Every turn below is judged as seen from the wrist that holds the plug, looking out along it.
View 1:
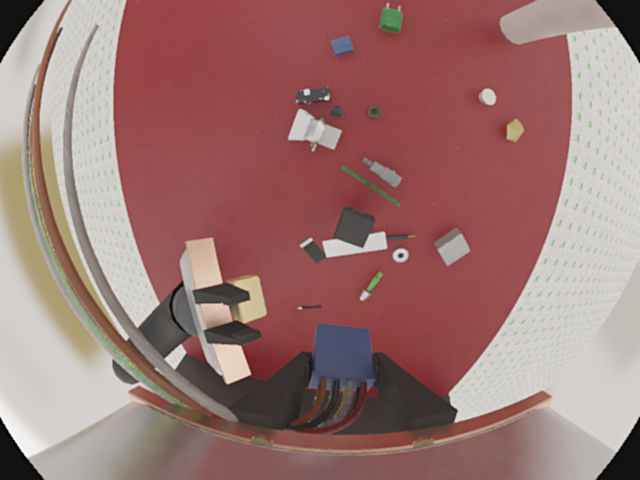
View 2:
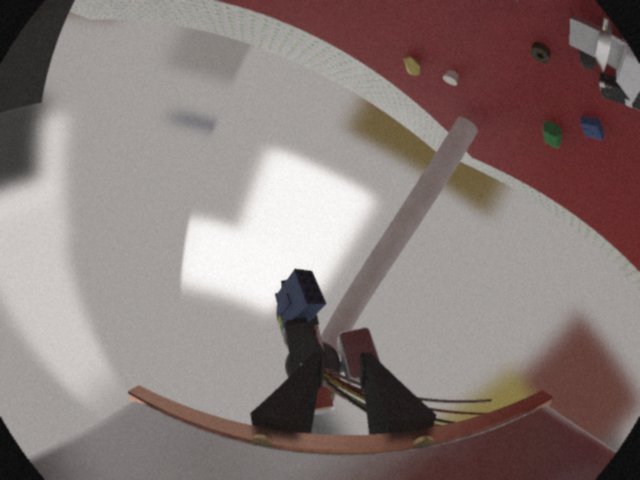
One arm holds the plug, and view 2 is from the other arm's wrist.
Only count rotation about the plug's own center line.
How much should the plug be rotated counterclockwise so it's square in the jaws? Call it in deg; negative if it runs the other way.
12
